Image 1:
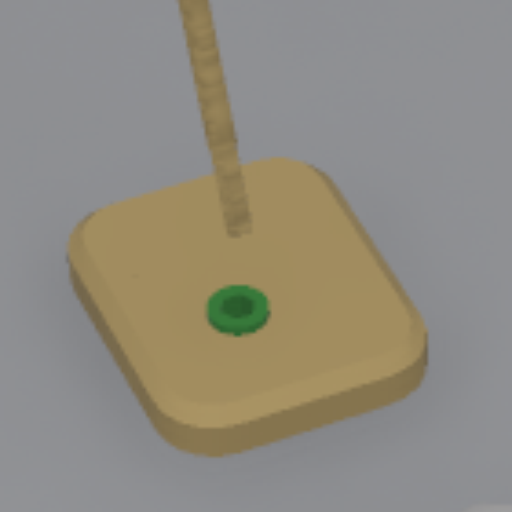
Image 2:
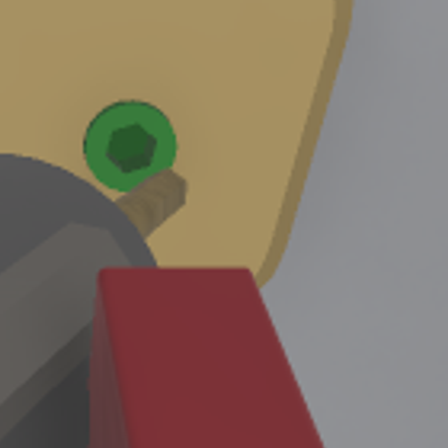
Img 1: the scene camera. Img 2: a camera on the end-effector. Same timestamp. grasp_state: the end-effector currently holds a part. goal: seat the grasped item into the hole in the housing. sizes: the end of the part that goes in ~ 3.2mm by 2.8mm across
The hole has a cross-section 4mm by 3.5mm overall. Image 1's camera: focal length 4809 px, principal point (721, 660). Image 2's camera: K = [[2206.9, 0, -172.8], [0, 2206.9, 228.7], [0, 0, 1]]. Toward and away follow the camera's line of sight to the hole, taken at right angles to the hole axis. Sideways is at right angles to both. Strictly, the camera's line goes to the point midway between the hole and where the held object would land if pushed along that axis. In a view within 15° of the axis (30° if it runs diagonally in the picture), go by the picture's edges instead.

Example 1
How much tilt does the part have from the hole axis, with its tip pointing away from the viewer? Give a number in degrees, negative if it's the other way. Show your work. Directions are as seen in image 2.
Tip at (167, 189)
30 mm back along its center line: (50, 284)
If it were straight, that would be at (245, 334)
The difference has a component of 119.9 px toward the viewer
At about 16.58 px/mm, that's 119.9 / 16.58 = 7.2 mm
Its tail end leans asin(7.2 / 30) = 14° that way, so its tip points away from the viewer
Answer: 14
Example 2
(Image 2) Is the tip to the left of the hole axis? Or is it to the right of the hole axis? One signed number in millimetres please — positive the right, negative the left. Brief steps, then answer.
Tip at (167, 189), hole at (131, 148)
Gap along the axis ≈ 11.9 mm
Pushed straight in, it lands at (143, 146)
Its miss has a component of 12.2 px to the right
Scale that way ≈ 13.53 px/mm
Offset = 12.2 / 13.53 = 0.9 mm
Answer: 0.9
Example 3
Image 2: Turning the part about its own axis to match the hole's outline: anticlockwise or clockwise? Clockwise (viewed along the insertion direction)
clockwise
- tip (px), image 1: (239, 230)
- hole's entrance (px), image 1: (237, 306)
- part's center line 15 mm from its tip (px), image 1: (213, 101)
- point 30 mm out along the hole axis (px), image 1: (226, 99)
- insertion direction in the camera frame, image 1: [-0.04, 0.67, 0.74]
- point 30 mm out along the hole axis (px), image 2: (195, 272)
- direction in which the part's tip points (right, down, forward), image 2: [0.36, -0.20, 0.91]
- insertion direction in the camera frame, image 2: [0.00, -0.29, 0.96]
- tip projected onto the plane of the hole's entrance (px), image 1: (244, 310)
